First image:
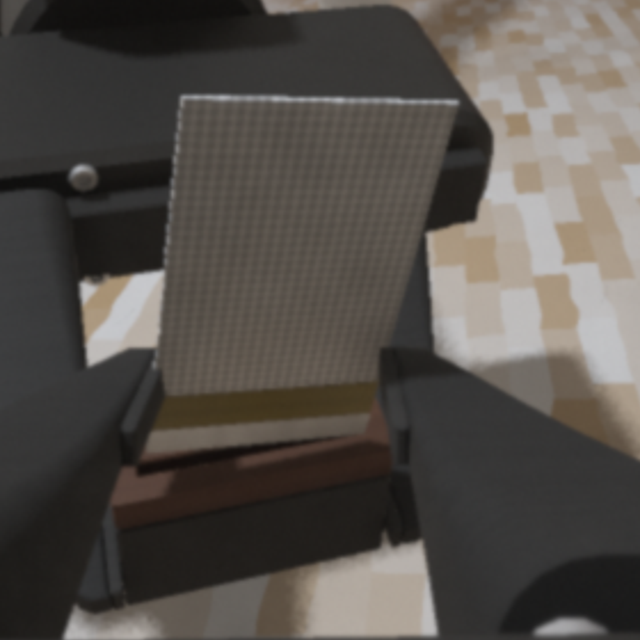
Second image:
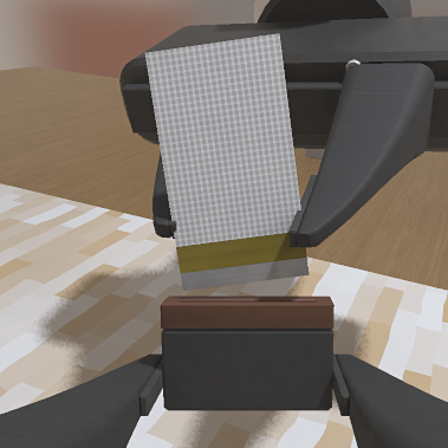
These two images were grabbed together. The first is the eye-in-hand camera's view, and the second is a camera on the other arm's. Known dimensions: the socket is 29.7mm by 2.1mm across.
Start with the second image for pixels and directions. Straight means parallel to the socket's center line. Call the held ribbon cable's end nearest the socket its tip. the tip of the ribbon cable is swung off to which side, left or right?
right
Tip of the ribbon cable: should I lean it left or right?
Left.
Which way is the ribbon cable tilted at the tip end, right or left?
Right
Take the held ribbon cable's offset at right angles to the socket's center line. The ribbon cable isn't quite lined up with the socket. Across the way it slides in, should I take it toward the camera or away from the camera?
toward
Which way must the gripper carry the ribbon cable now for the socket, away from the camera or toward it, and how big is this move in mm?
Toward the camera, 2.0 mm.
